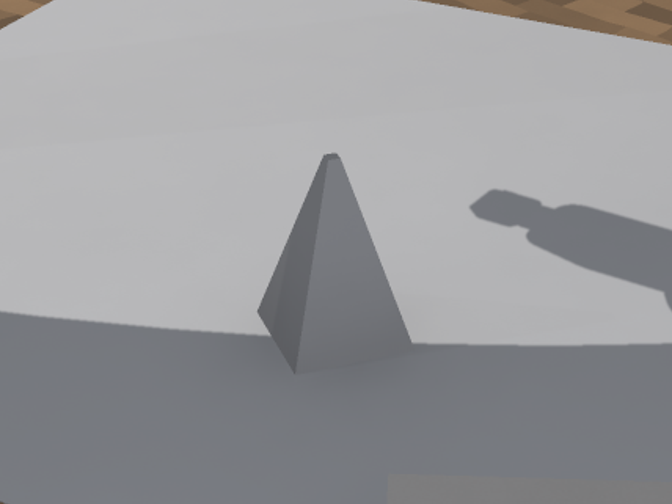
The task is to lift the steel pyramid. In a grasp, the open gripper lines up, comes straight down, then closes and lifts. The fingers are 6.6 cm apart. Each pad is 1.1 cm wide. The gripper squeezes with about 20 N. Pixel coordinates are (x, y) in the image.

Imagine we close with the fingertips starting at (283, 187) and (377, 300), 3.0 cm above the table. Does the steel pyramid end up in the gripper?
Yes
